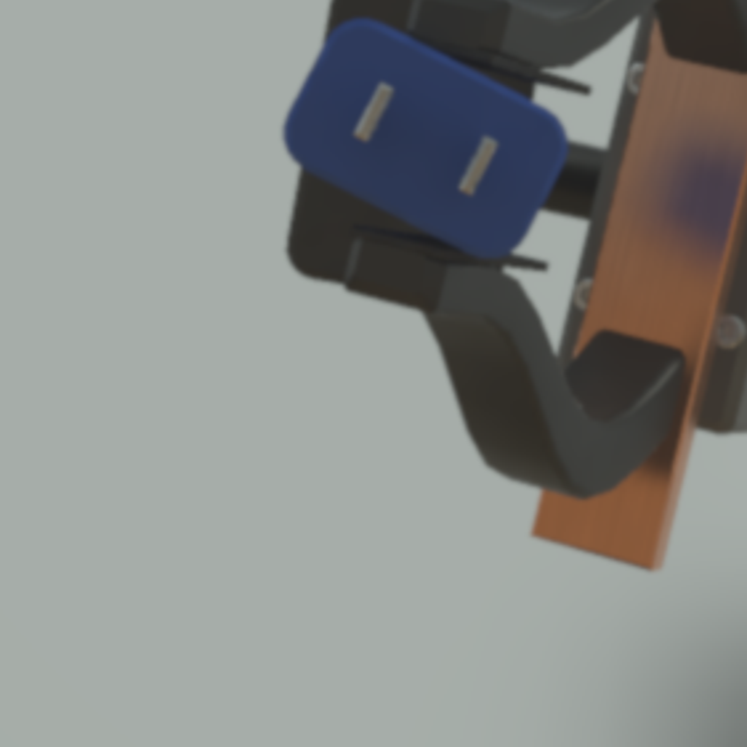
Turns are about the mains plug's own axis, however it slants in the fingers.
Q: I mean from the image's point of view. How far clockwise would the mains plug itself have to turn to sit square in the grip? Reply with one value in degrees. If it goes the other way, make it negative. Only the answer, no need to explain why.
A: -14

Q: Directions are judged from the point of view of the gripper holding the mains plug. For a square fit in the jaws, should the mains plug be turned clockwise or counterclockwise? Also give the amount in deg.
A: Clockwise, 14 deg

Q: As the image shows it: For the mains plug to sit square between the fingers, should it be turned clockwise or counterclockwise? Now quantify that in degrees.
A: Counterclockwise, 14 deg

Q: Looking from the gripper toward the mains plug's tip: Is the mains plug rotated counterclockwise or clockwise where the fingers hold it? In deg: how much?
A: Counterclockwise, 14 deg
